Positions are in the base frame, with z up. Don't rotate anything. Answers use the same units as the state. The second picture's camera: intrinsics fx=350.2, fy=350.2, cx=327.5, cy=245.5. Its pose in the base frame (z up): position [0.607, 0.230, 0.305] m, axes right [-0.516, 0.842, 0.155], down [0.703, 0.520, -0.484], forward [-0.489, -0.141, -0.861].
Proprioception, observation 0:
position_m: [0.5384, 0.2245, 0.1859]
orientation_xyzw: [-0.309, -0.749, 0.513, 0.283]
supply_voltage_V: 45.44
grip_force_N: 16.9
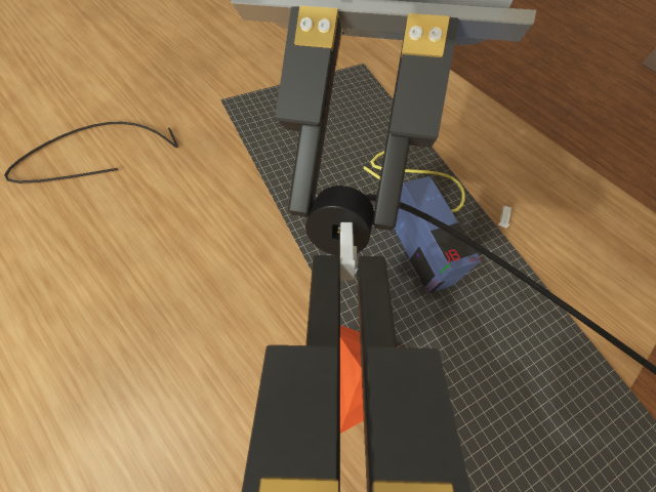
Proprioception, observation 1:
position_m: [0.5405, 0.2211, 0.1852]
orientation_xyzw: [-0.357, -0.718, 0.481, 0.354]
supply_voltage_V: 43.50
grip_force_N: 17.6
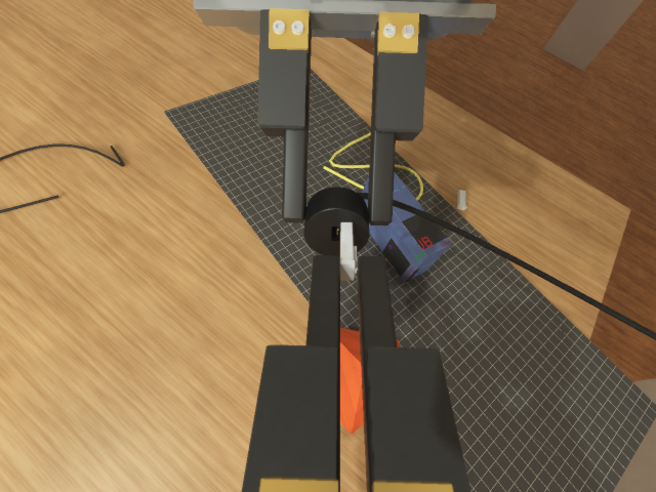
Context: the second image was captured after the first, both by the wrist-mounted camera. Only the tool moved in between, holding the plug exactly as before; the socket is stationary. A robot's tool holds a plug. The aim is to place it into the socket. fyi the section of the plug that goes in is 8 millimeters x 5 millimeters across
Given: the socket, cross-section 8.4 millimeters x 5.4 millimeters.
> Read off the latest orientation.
[-0.357, -0.718, 0.481, 0.354]

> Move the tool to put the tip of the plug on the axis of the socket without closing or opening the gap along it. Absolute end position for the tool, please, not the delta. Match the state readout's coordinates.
[0.5429, 0.2188, 0.1816]
